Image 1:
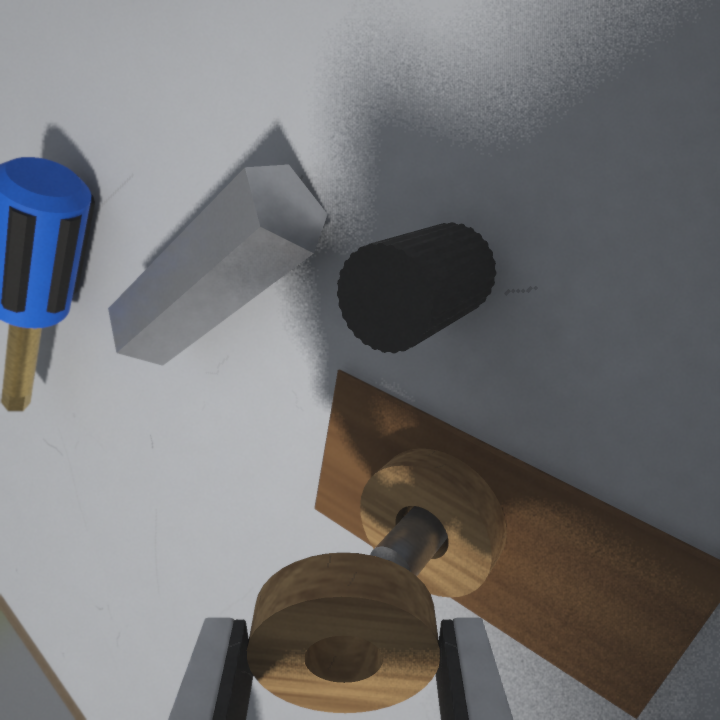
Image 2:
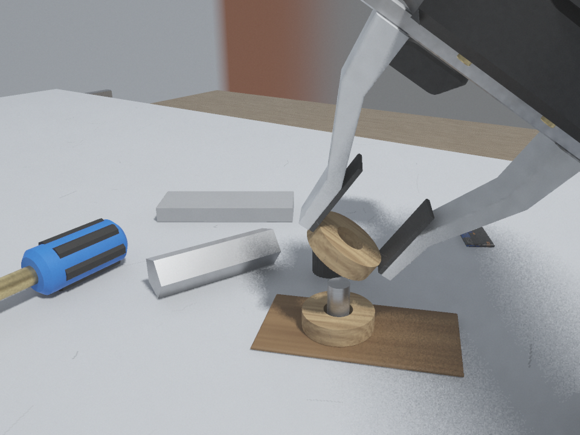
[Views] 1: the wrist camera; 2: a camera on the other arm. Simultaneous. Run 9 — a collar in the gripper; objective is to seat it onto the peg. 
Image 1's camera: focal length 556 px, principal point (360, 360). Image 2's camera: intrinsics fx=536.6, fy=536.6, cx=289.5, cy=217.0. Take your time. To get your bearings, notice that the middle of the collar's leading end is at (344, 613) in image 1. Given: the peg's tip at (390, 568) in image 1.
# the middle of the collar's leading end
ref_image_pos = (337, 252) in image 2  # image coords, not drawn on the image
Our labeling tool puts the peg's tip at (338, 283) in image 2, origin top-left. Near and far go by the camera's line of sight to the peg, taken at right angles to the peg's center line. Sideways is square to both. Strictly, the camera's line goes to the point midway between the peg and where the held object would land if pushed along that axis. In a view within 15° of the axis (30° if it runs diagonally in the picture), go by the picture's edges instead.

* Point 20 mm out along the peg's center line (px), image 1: (329, 639)
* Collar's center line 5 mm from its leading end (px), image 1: (344, 639)
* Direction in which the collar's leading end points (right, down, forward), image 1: [0.00, -0.50, 0.87]
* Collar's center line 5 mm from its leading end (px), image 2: (344, 244)
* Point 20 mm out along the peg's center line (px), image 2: (339, 240)
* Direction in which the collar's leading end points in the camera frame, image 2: [-0.54, 0.71, 0.45]
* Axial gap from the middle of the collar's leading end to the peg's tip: 14.4 mm
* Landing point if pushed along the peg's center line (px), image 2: (337, 282)
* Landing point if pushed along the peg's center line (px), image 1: (387, 564)

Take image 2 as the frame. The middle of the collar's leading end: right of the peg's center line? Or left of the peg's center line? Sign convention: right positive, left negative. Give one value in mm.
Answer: -0.7

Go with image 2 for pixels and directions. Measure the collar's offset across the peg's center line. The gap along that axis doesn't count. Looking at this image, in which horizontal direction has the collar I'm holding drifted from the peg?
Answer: To the left.

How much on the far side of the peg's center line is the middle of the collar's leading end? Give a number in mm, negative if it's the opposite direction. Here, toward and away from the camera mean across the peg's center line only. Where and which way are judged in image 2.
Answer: 0.5

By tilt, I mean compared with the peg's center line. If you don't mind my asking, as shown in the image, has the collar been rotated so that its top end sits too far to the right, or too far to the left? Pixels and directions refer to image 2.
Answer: Its top end sits 34° too far to the right.

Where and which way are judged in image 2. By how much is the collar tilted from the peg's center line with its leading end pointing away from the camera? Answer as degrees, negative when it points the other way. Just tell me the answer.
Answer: 7

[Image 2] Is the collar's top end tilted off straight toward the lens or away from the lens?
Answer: Toward the lens, 7 degrees.

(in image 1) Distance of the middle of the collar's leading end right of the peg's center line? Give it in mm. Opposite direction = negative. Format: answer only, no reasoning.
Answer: -0.9

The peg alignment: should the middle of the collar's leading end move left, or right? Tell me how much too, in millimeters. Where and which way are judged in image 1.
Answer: Right, 0.9 mm
